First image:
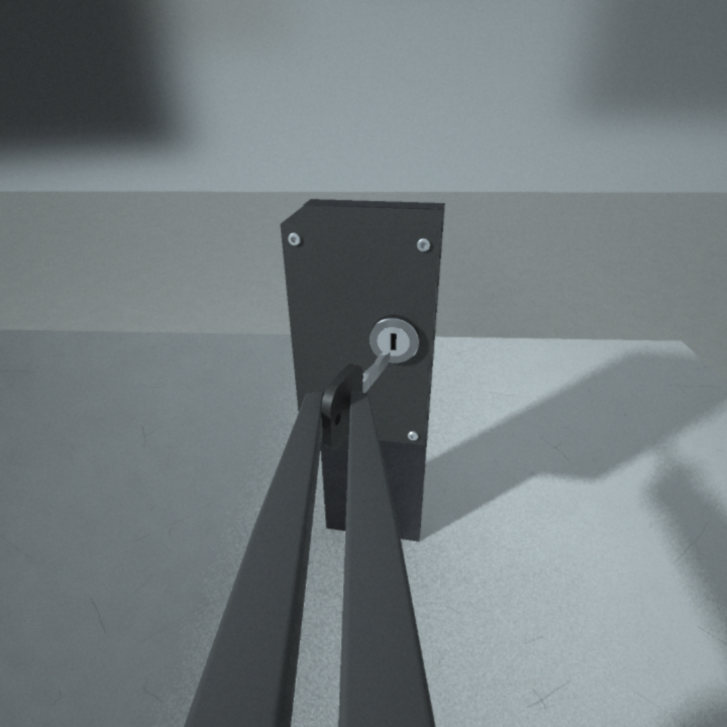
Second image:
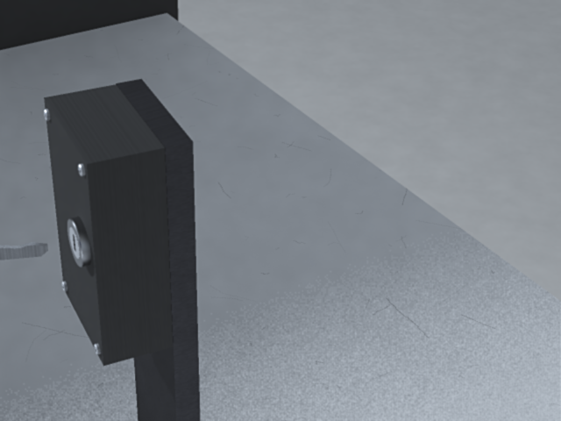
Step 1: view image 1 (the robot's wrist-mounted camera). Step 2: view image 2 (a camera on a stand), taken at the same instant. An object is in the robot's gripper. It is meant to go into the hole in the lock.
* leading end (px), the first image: [387, 353]
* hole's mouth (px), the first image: [393, 341]
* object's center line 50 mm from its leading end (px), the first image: [327, 425]
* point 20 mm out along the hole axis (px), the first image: [386, 366]
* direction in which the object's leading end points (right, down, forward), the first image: [0.41, -0.46, 0.78]
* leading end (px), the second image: [47, 247]
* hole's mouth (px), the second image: [74, 242]
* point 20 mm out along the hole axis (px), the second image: [27, 254]
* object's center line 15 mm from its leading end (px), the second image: [10, 250]
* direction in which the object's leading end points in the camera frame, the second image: [0.98, -0.09, 0.18]
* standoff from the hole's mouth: 11.1 mm
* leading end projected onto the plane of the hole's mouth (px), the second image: [73, 241]
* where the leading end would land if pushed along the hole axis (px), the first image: [391, 340]
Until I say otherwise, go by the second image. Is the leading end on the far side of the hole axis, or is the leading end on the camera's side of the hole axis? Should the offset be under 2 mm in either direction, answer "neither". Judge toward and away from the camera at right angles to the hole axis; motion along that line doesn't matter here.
neither
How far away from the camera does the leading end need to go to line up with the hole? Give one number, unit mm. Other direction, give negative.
-0.4
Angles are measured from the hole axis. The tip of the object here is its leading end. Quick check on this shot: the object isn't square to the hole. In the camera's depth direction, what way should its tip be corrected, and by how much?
Away from the camera, 11°
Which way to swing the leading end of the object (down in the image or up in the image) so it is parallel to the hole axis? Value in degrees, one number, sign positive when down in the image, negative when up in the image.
-8
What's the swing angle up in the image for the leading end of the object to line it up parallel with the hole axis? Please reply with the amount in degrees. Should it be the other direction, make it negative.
8
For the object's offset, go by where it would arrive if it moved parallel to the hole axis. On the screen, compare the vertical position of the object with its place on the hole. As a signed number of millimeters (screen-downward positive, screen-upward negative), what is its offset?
-0.9 mm
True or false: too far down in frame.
False
